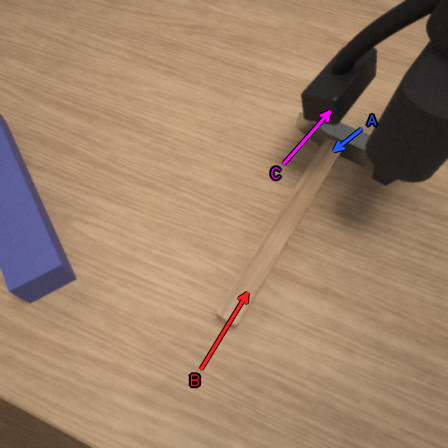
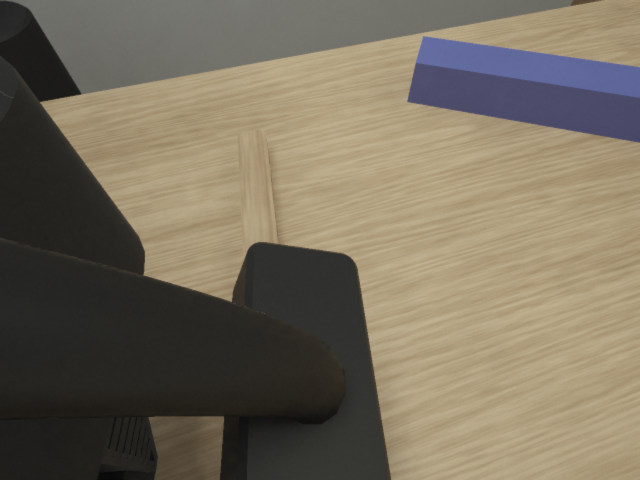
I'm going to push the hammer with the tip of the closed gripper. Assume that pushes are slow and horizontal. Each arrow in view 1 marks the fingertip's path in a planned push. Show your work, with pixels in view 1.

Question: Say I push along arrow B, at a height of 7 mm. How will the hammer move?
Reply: Center of mass: [333, 149]
Path: [201, 368] to [246, 293]
Looking along the push, its line passes 1 mm right of the center of mass.
That leaves almost no lever to turn it.
Answer: It slides along with almost no turn.
